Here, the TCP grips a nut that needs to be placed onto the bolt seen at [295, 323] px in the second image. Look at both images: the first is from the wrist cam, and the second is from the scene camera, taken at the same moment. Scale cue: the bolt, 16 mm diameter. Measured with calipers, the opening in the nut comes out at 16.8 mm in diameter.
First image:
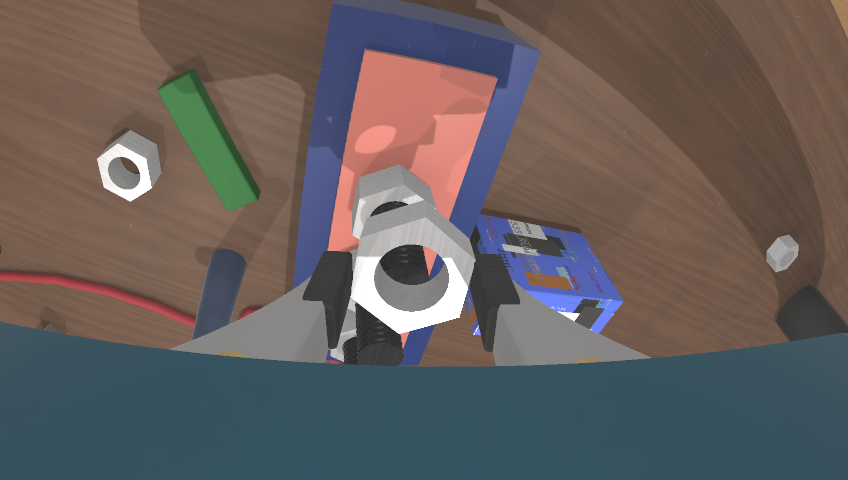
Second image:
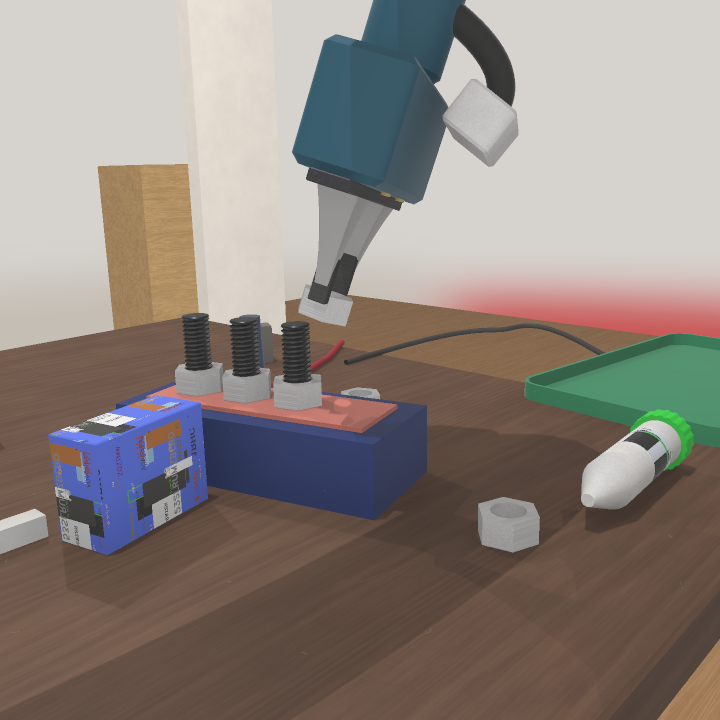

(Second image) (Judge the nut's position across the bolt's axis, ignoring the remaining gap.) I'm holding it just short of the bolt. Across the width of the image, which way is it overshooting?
To the right.
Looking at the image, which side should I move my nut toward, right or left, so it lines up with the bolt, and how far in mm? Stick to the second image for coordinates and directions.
Left, 14.1 mm
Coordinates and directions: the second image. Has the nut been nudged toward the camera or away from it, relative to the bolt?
Toward it
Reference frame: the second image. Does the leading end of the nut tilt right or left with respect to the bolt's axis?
Left
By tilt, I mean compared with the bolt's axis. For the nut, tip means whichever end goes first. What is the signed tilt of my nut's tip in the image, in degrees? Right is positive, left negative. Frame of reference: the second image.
-19°
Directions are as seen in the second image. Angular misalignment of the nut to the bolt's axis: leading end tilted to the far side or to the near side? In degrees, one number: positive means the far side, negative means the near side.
-1
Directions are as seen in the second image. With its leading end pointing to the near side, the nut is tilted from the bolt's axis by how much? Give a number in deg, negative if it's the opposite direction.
1
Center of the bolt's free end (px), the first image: (403, 287)
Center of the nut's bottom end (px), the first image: (412, 255)
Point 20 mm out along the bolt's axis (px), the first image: (411, 343)
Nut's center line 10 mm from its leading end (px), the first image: (411, 272)
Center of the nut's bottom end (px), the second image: (321, 317)
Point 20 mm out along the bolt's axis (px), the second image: (293, 286)
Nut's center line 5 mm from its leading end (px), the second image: (324, 308)
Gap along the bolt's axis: 4.3 mm
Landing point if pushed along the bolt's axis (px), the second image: (321, 325)
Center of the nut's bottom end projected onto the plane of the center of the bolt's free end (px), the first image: (410, 244)
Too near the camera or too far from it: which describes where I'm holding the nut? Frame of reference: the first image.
Too near the camera.
